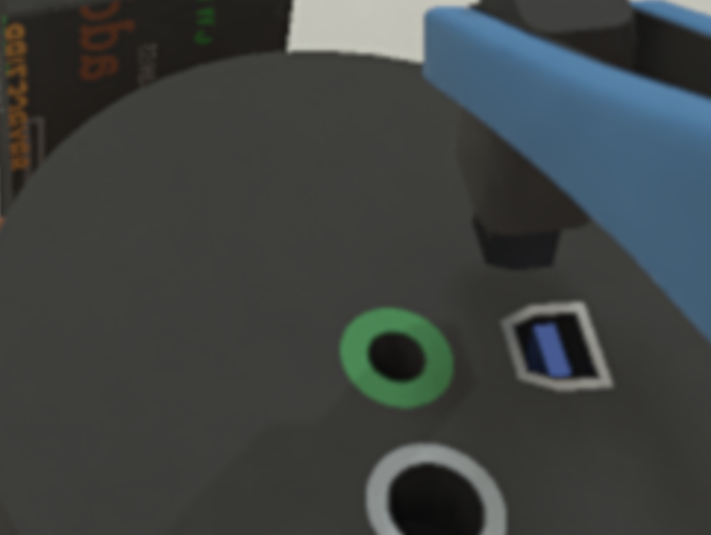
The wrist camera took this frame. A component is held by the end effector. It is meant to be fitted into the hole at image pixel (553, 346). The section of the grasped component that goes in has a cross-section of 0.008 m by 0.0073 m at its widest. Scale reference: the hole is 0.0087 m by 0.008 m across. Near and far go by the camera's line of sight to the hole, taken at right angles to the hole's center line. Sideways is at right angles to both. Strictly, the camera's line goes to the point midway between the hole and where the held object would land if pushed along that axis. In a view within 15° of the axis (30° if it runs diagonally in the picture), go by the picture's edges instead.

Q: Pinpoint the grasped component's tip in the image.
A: x=510, y=241
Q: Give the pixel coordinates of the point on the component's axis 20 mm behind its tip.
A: x=532, y=136
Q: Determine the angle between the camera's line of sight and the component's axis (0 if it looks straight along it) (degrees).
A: 35
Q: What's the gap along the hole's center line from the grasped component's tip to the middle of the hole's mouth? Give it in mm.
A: 8 mm
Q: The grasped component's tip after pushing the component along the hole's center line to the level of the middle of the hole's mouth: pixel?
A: x=499, y=278
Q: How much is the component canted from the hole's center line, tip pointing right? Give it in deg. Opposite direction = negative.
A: 2
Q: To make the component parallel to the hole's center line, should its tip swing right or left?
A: Left
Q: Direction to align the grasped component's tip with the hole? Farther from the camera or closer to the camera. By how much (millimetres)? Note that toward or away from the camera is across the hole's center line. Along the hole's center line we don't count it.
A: 6 mm closer
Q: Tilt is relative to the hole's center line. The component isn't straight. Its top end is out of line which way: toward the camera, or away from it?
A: toward
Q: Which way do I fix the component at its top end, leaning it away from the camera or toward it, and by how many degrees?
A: Away from the camera, 2°
